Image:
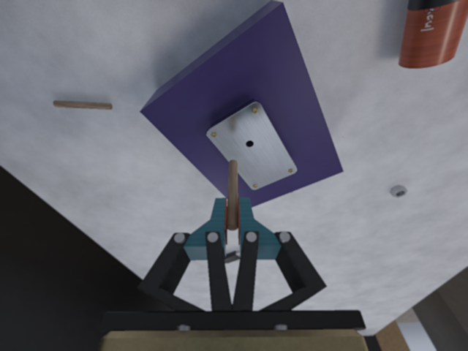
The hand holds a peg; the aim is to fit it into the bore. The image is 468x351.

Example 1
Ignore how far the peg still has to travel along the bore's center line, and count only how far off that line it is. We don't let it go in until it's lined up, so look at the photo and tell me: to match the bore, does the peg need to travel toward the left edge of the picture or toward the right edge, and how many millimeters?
Toward the right edge, 13 mm
